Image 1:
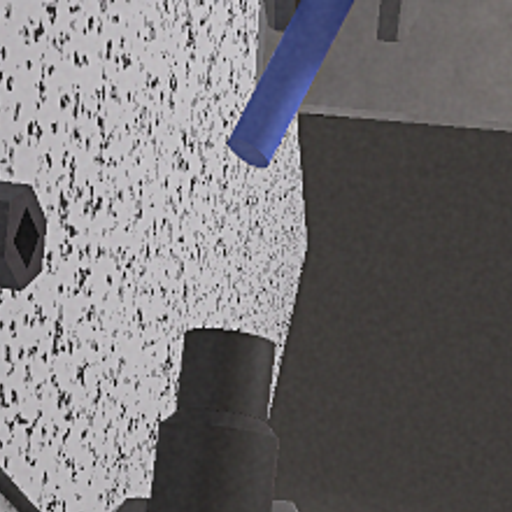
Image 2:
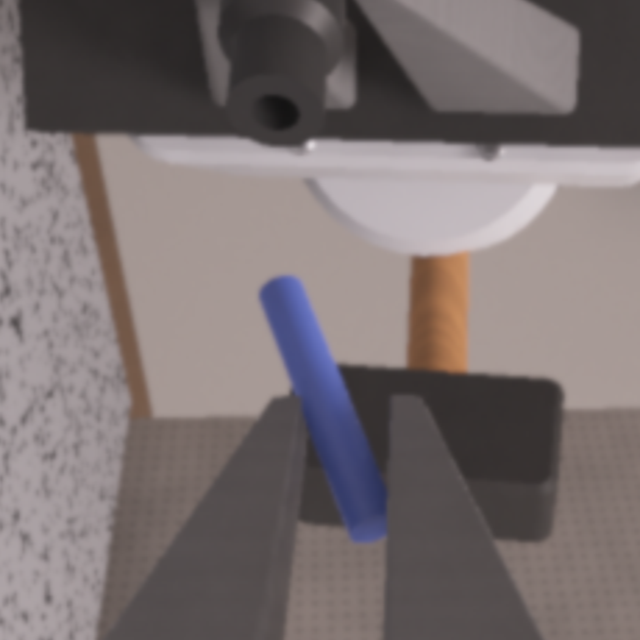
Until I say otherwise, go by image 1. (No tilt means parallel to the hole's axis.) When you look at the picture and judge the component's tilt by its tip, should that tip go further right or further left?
The tip should go further right.

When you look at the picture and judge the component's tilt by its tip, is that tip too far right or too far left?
The tip is too far left.

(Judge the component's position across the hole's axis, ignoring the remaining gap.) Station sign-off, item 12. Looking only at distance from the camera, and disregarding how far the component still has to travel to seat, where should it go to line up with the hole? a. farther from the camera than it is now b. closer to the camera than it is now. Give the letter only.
a

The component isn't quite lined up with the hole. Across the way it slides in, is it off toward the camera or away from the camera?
toward

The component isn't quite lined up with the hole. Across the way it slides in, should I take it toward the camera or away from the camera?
away
